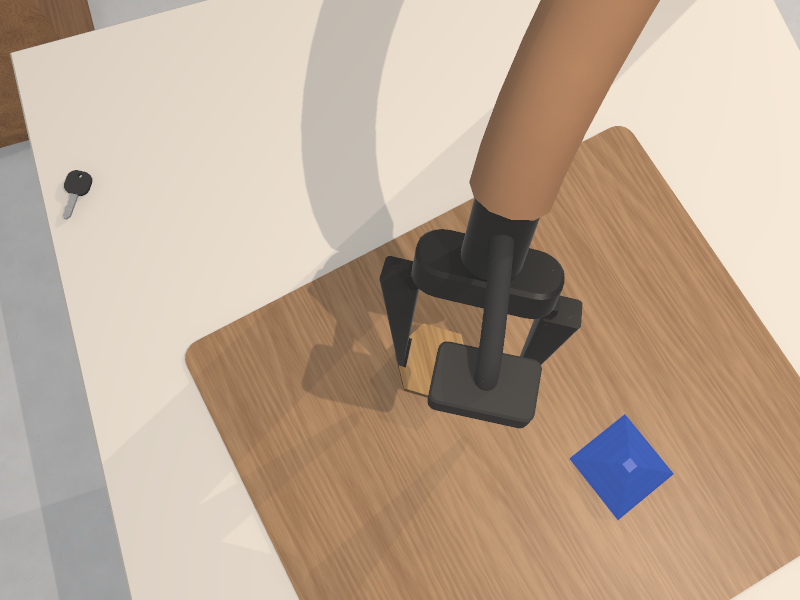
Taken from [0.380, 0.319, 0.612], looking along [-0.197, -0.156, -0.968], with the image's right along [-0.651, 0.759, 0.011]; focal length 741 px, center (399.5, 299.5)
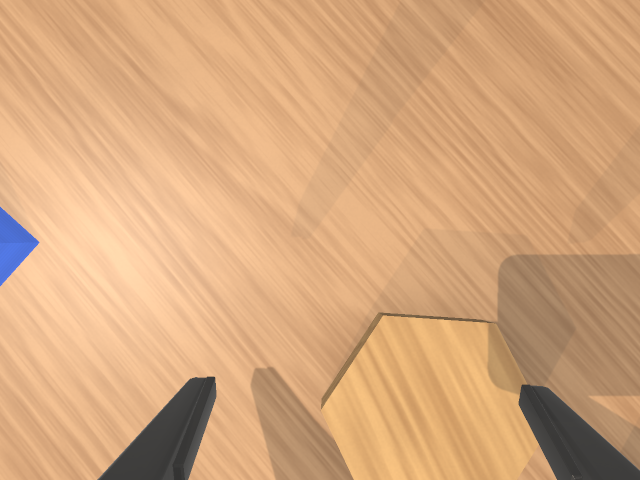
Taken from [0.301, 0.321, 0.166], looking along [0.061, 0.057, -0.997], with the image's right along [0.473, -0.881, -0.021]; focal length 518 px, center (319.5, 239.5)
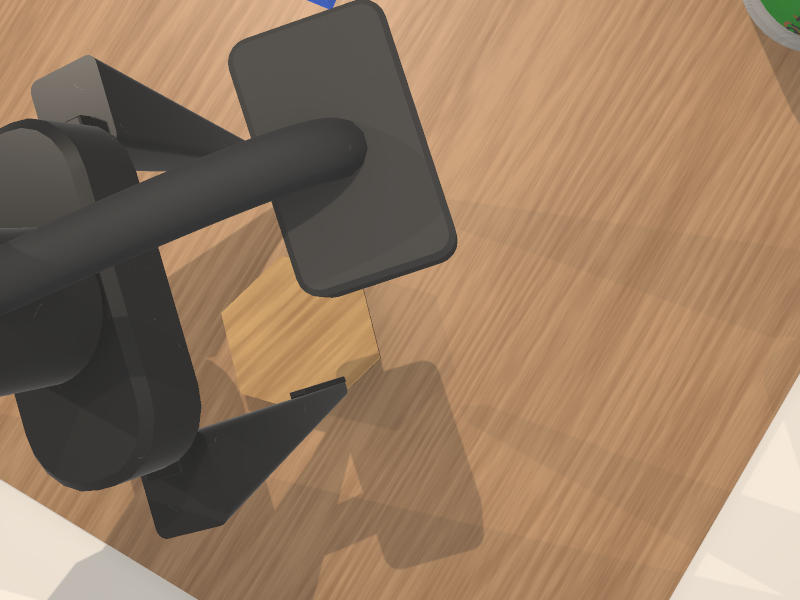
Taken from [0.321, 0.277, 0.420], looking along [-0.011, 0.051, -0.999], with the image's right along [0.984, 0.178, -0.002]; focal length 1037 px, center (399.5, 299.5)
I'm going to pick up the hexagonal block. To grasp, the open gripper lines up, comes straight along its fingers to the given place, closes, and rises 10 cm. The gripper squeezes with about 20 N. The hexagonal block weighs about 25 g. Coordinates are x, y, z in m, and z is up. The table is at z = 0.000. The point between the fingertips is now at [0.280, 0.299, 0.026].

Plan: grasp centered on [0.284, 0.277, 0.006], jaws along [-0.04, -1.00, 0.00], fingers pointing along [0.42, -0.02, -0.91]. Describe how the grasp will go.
It's held firmly, and lifts cleanly.
